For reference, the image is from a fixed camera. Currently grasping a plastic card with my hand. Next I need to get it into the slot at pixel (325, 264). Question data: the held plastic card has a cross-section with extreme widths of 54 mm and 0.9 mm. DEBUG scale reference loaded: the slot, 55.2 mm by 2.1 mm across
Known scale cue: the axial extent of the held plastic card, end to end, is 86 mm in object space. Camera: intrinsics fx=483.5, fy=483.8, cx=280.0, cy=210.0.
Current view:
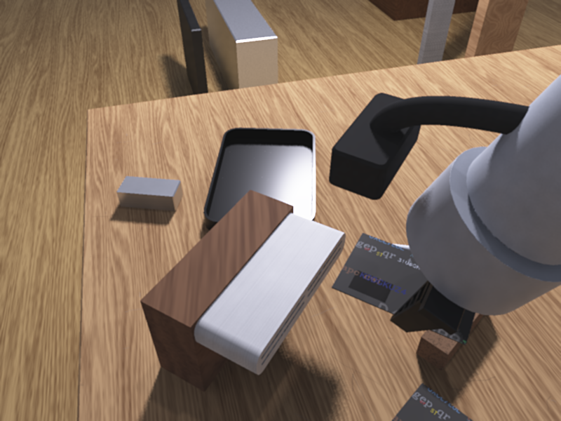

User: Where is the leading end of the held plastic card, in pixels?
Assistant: [347, 258]

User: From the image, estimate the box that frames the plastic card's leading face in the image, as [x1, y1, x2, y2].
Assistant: [332, 233, 361, 286]

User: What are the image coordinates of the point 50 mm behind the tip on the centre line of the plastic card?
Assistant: [419, 287]

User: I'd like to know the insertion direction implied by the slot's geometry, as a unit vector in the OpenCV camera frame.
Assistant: [-0.87, -0.33, 0.38]

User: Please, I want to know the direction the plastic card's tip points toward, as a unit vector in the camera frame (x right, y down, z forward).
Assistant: [-0.88, -0.34, 0.33]

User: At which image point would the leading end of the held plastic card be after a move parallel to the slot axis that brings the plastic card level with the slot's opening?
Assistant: [326, 250]

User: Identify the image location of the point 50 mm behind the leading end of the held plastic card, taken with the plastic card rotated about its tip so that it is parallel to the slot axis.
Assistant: [419, 287]

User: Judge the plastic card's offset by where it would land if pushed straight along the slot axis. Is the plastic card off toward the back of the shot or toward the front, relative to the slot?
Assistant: Toward the front

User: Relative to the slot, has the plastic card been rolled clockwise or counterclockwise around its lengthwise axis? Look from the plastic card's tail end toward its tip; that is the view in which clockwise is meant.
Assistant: counterclockwise

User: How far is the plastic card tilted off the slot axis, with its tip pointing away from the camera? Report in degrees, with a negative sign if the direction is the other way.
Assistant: -3
